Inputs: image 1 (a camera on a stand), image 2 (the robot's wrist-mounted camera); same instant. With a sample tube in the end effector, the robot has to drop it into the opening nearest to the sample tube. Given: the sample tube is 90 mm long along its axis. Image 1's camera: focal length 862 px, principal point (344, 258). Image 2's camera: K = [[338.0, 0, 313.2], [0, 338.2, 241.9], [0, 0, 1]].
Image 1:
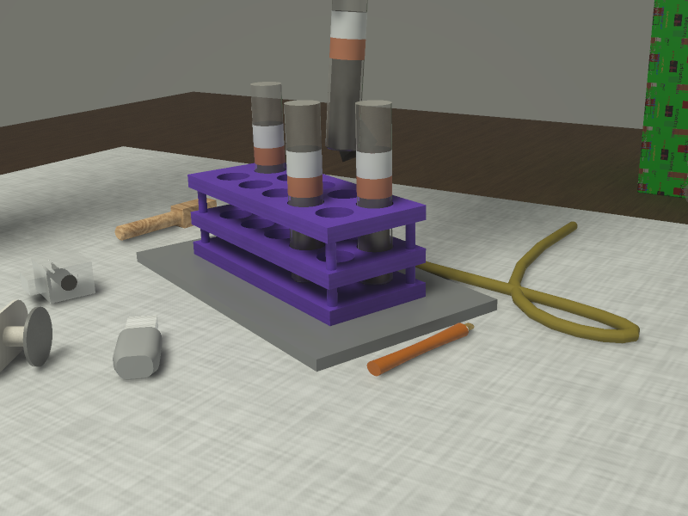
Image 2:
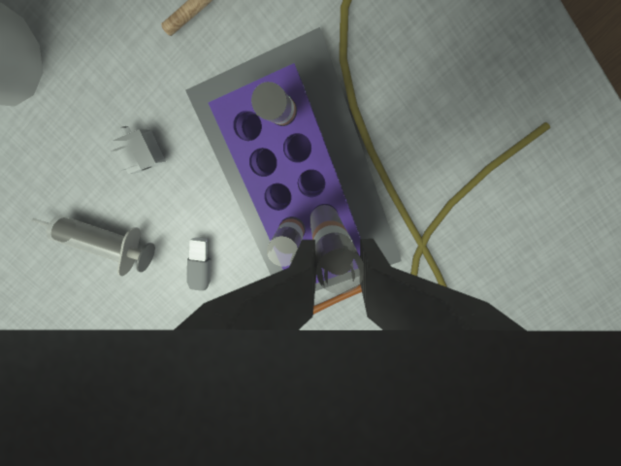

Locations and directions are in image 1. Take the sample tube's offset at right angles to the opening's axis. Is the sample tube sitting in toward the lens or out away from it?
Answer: out
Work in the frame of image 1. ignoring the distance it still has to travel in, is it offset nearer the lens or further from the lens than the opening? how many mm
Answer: further from the lens, 3.8 mm
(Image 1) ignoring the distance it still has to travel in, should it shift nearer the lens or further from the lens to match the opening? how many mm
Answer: nearer the lens, 3.8 mm
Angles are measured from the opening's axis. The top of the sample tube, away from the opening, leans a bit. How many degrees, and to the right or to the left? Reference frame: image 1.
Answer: 4° to the right
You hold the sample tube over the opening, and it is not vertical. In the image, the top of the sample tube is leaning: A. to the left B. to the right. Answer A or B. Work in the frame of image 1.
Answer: B
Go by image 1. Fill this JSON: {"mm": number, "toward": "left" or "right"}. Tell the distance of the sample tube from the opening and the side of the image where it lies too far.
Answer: {"mm": 1.0, "toward": "left"}
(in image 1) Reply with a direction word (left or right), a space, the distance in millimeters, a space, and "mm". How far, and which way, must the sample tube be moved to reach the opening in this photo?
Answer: right 1.0 mm
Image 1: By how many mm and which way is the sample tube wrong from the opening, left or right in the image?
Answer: 1.0 mm left
